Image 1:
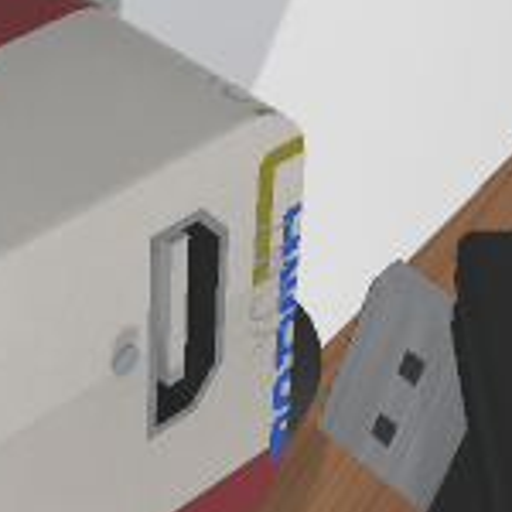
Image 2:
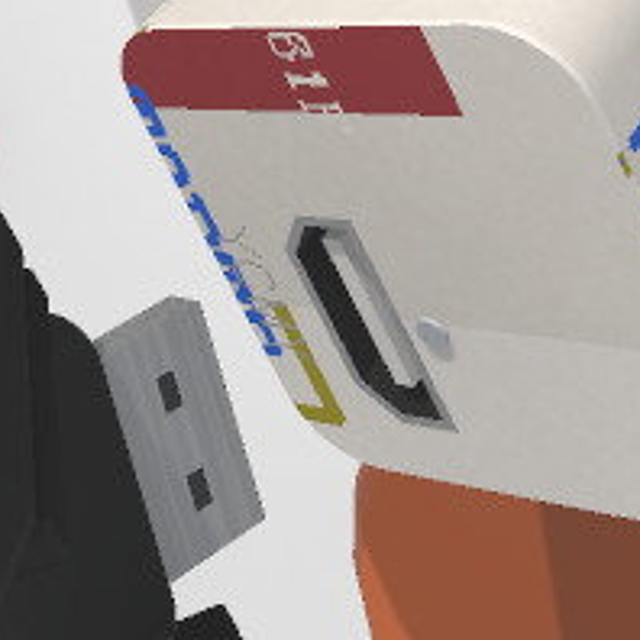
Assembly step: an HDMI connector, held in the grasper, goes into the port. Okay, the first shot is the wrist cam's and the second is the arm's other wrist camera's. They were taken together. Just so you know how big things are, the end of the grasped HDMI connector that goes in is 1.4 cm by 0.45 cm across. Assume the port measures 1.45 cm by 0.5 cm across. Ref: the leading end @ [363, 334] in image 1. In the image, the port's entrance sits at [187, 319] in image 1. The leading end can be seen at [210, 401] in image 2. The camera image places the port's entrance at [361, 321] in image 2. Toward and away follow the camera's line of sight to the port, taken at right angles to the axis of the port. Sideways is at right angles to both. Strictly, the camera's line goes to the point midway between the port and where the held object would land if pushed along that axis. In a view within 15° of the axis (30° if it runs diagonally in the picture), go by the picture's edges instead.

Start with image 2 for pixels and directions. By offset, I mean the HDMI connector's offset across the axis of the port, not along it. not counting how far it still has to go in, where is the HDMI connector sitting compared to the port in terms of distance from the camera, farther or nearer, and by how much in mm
farther, 5.2 mm

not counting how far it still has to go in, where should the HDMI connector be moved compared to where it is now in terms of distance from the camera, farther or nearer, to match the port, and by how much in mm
nearer, 5.2 mm

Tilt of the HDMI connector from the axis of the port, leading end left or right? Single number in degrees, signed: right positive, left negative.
15

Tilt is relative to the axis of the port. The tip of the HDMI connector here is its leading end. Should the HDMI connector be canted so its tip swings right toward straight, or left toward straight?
Left

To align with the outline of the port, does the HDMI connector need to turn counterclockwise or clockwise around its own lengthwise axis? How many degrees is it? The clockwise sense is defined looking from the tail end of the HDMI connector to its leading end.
2 degrees clockwise

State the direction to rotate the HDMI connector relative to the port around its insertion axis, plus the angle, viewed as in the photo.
clockwise, 2°

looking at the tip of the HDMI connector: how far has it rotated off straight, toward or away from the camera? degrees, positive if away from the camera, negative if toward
+4°
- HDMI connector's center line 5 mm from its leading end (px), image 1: [429, 386]
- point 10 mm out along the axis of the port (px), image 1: [308, 403]
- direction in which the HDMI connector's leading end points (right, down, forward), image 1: [-0.74, -0.55, 0.37]
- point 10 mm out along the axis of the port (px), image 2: [277, 435]
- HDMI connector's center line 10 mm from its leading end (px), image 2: [90, 477]
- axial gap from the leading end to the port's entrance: 8.2 mm
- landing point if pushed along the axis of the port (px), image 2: [279, 313]
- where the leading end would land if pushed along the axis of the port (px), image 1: [264, 269]
